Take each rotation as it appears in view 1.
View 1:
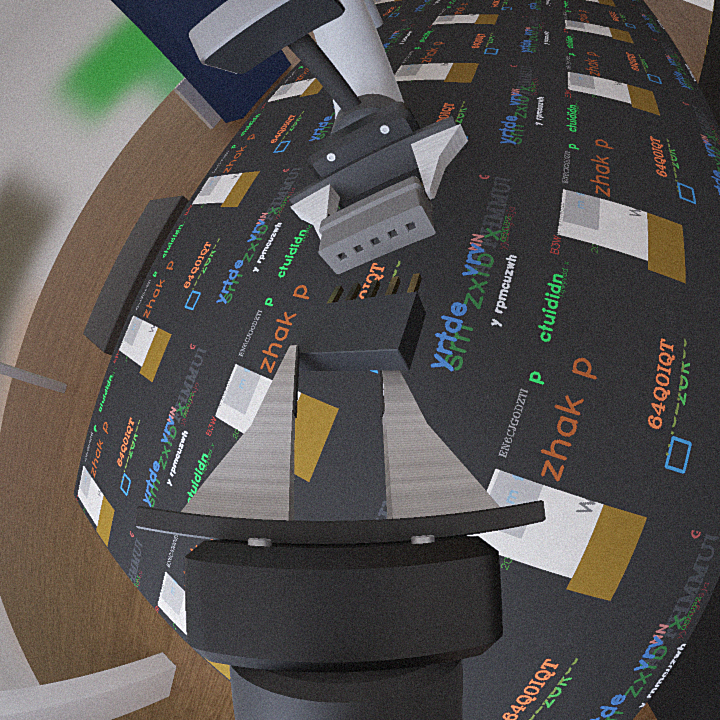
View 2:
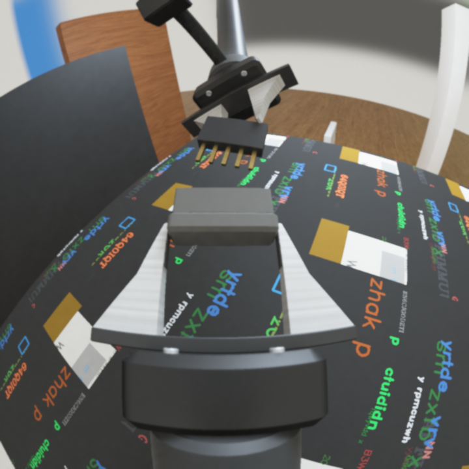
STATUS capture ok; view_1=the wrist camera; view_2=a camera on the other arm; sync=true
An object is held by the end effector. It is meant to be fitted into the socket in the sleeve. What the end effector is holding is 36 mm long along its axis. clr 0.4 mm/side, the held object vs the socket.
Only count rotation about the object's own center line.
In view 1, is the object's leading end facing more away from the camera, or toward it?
Away
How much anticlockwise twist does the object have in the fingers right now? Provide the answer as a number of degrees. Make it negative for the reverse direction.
30
